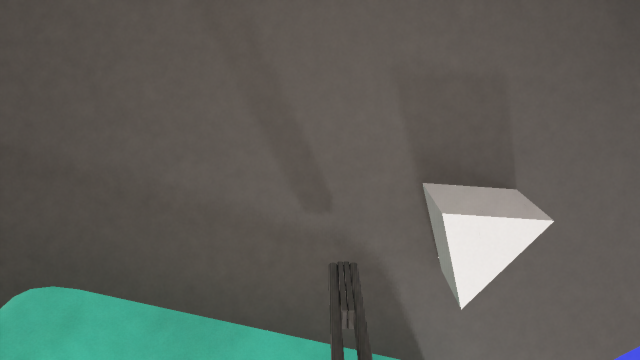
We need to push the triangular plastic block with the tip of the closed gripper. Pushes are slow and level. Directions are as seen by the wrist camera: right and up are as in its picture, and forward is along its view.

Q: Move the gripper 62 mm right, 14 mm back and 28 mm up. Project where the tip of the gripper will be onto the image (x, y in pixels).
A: (501, 209)

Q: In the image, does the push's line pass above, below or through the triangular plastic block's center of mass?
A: Above it

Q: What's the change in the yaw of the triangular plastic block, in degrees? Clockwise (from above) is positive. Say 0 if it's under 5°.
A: 51
